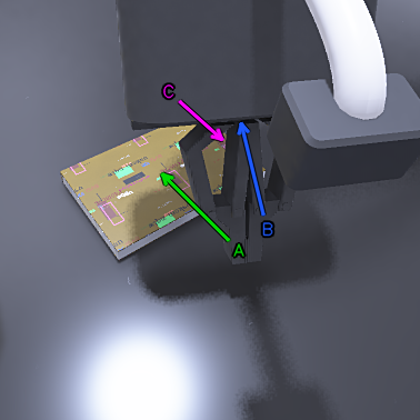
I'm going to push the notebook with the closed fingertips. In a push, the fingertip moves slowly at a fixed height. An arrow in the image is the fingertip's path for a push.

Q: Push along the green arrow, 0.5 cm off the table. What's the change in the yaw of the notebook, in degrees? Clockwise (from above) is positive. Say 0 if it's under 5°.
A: 0
